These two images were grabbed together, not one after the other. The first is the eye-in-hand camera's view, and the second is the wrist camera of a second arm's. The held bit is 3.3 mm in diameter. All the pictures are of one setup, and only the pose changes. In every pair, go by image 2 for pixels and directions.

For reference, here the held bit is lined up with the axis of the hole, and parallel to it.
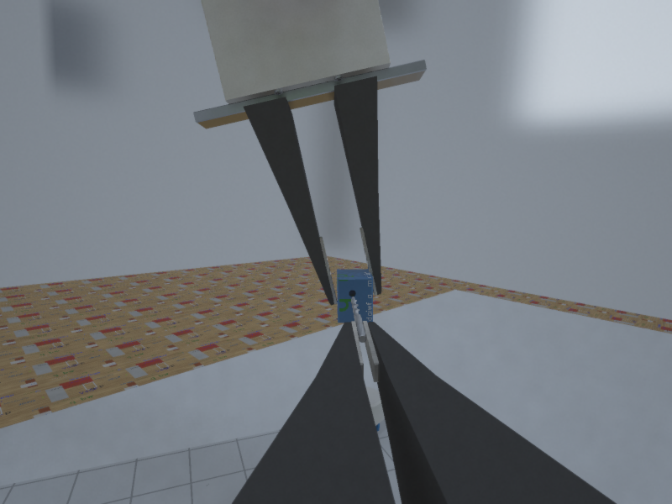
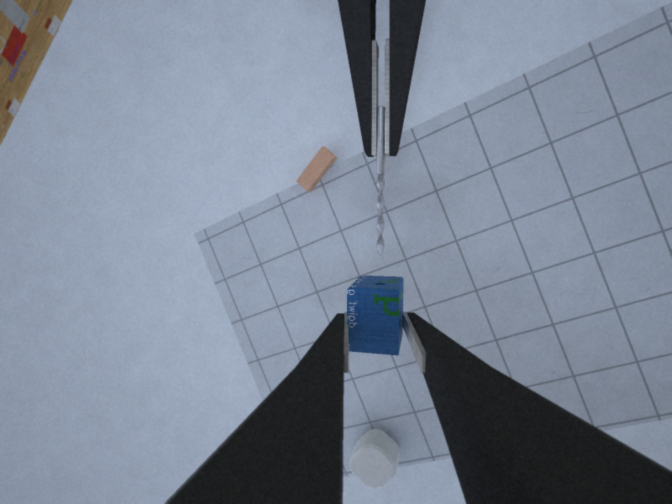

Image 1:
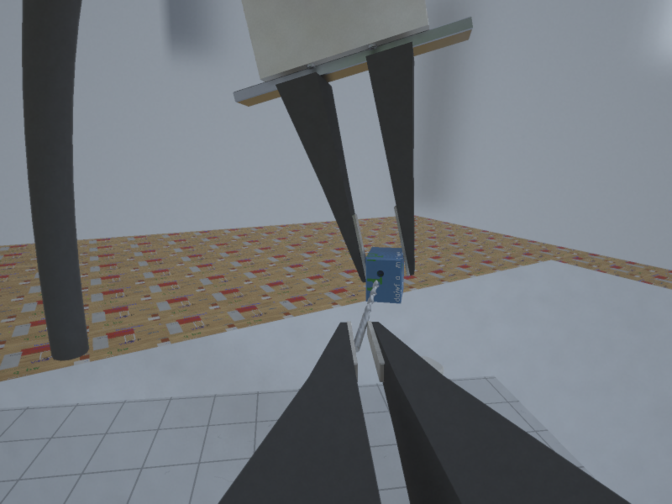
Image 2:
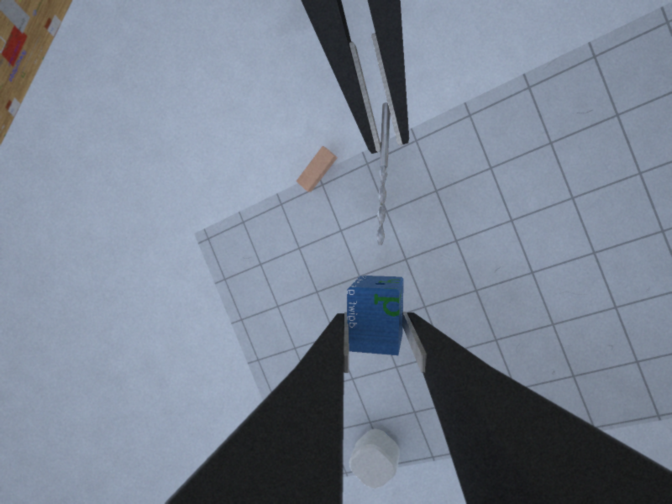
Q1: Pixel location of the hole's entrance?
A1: [380, 283]

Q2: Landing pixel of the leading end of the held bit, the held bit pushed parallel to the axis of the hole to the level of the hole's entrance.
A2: [380, 283]

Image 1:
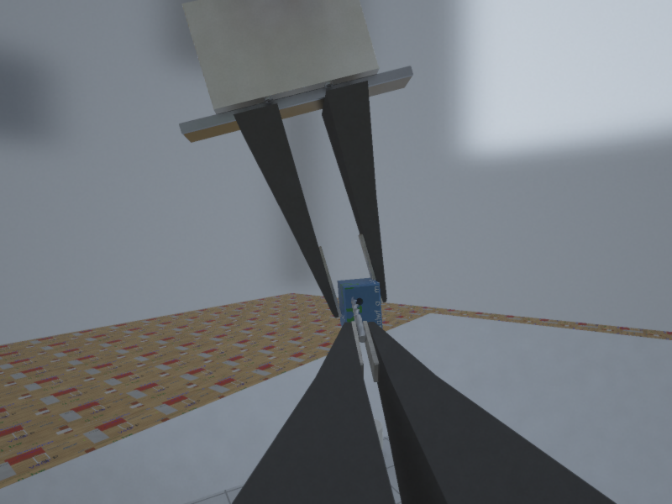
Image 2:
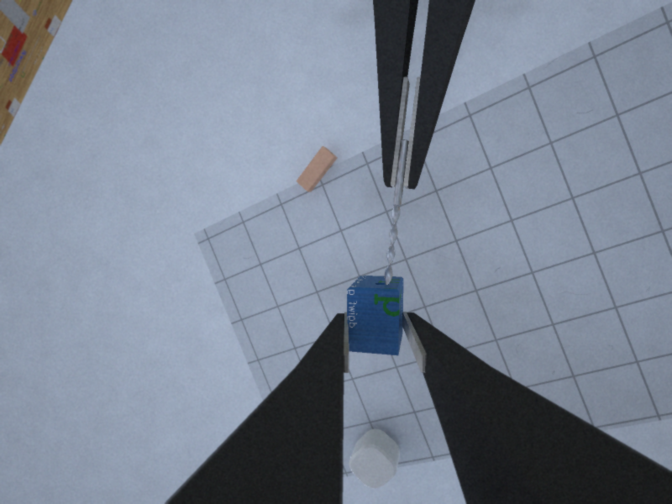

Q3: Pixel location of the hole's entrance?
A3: [380, 283]

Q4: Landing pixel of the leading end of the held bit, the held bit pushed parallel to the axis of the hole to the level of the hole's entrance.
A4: [387, 285]
